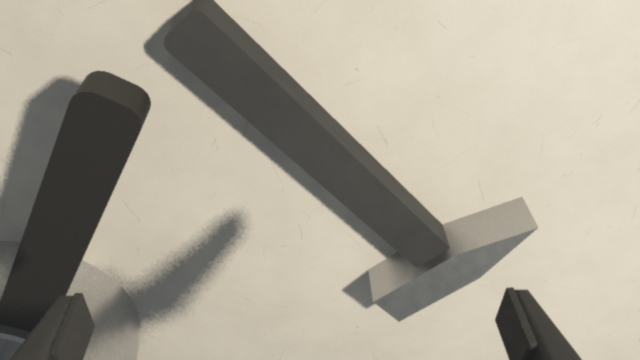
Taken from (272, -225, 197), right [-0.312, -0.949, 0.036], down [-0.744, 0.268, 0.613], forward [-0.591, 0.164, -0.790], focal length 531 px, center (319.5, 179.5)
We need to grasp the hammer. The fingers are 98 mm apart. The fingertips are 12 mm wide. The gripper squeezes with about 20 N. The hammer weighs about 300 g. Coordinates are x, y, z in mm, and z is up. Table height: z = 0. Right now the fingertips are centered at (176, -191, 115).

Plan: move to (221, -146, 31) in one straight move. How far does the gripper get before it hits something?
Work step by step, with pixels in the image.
Path of the gripper's tip: (298, 306) to (121, 50)
Height above the table: 115 mm to 31 mm
Nothing is in the way.
Answer: All the way

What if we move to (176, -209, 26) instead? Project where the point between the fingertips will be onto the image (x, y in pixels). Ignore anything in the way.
(341, 100)

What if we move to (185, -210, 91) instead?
(355, 193)

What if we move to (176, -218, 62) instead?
(380, 150)

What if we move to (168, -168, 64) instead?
(239, 213)
